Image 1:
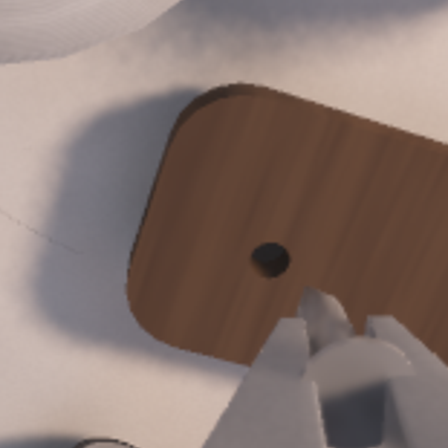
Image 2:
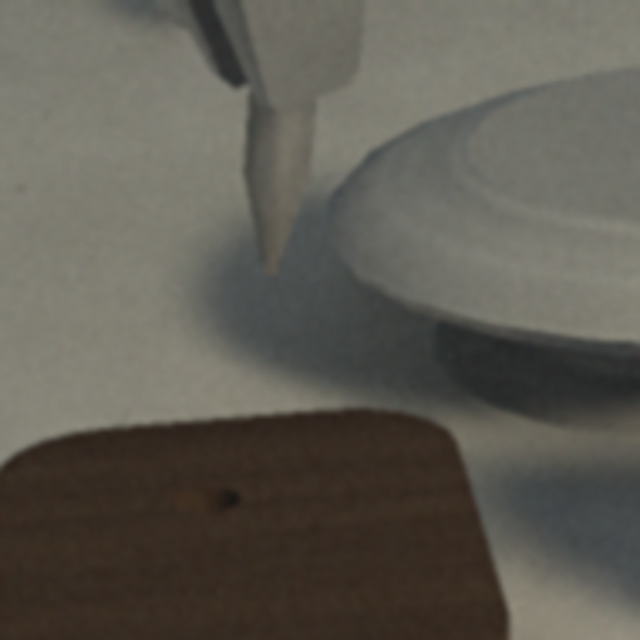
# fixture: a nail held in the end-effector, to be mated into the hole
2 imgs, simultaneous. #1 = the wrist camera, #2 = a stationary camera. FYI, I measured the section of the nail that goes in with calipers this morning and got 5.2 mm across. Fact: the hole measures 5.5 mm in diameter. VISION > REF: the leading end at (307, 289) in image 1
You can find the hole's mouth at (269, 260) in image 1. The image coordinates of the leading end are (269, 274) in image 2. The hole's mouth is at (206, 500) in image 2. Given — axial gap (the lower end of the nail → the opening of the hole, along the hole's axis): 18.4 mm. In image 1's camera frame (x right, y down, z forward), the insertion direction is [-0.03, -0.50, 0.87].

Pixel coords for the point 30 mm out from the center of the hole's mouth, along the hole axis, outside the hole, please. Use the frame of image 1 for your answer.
(295, 385)
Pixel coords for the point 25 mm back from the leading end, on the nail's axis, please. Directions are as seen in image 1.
(353, 387)
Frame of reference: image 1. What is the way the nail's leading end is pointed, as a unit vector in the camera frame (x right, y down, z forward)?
[-0.07, -0.39, 0.92]
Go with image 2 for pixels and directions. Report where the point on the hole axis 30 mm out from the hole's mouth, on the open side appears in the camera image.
(180, 129)
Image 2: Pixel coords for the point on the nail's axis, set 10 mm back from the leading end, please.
(279, 146)
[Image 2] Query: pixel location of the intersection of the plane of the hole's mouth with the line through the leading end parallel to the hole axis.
(282, 496)
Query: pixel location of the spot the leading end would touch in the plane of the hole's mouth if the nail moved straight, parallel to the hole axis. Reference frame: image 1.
(289, 223)
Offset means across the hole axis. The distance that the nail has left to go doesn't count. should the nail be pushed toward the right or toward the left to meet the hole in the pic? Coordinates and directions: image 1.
toward the left
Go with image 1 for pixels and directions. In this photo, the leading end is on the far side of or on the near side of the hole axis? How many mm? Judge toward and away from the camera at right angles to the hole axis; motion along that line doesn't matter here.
Near side, 5 mm
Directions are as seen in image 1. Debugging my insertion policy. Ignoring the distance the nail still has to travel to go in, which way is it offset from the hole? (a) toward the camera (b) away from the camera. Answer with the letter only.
a
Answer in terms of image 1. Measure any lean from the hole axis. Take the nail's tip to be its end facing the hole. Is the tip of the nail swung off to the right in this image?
No.
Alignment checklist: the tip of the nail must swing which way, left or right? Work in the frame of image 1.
right
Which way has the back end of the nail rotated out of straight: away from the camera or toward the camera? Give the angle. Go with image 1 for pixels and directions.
Toward the camera, 6°
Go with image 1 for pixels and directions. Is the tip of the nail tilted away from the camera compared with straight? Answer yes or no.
yes
